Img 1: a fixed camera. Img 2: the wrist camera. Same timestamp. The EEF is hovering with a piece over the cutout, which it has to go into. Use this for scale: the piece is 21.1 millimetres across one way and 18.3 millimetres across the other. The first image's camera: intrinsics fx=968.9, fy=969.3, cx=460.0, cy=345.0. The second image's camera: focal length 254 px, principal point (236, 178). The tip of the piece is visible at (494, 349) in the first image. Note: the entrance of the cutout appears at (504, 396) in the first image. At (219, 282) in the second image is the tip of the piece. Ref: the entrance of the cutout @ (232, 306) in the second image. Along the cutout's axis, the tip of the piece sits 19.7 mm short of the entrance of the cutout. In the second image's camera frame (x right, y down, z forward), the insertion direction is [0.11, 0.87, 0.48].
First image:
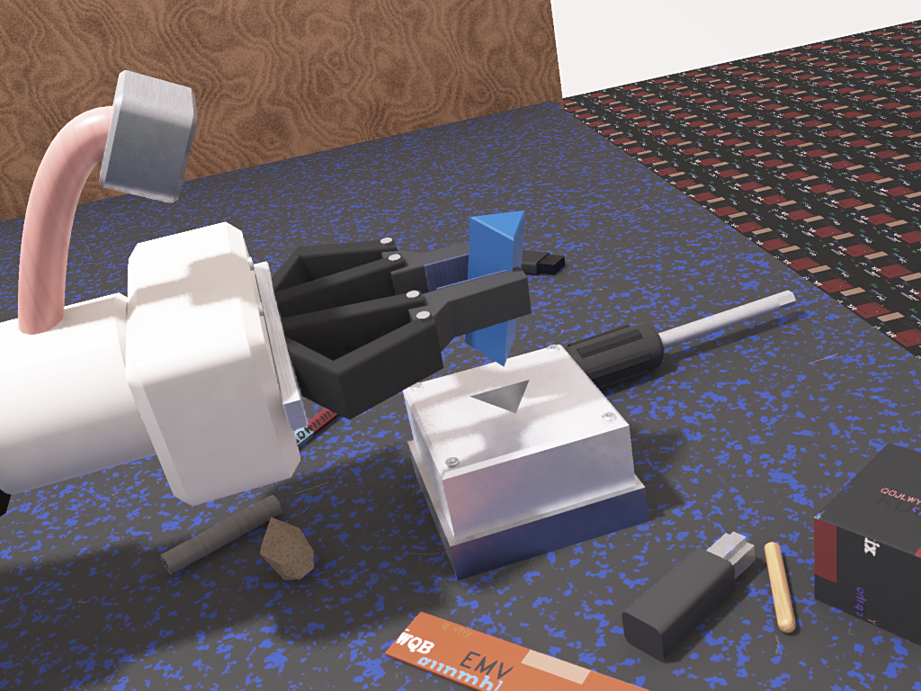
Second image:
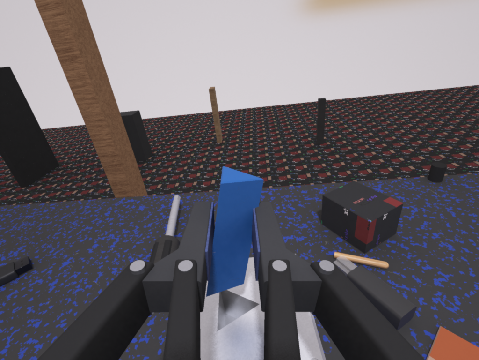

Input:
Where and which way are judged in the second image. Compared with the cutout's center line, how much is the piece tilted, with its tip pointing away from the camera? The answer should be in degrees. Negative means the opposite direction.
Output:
-5
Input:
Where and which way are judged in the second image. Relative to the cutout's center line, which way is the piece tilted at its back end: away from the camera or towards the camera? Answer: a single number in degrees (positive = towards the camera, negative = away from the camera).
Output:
-5
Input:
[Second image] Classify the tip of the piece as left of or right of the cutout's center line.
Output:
Left
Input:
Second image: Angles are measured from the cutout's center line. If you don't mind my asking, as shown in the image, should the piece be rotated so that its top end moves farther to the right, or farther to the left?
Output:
Its top end should move 16° farther to the left.
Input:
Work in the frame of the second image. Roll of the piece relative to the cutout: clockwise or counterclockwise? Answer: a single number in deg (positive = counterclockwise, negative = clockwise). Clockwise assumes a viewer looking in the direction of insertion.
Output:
0
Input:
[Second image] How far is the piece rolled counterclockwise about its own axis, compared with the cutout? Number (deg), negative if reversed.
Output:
0
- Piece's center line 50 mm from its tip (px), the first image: (502, 242)
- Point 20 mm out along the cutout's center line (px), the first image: (497, 352)
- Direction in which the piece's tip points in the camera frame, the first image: [-0.03, 0.78, 0.63]
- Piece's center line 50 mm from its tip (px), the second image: (233, 193)
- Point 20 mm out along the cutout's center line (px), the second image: (227, 281)
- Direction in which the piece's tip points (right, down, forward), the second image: [-0.14, 0.92, 0.35]
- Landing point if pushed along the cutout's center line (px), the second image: (225, 306)
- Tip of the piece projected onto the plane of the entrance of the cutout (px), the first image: (502, 391)
